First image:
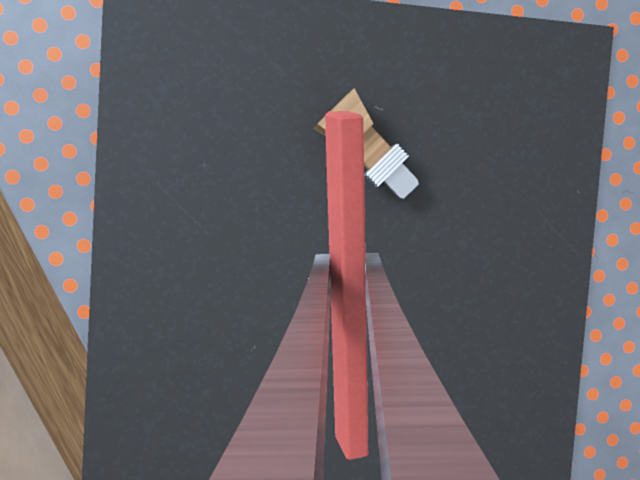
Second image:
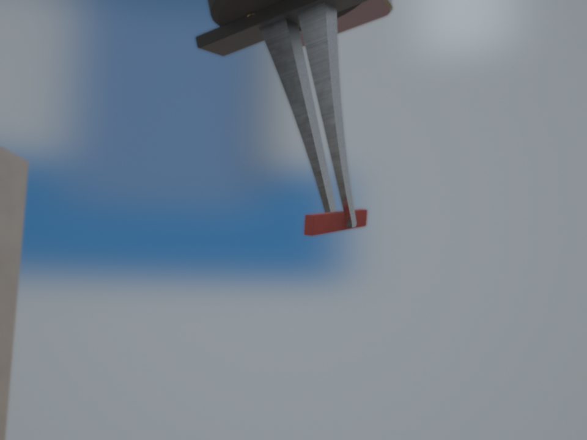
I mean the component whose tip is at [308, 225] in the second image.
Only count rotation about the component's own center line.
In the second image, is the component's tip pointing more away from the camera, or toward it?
Toward
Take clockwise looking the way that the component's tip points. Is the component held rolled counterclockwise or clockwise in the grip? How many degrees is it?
Counterclockwise, 17 degrees
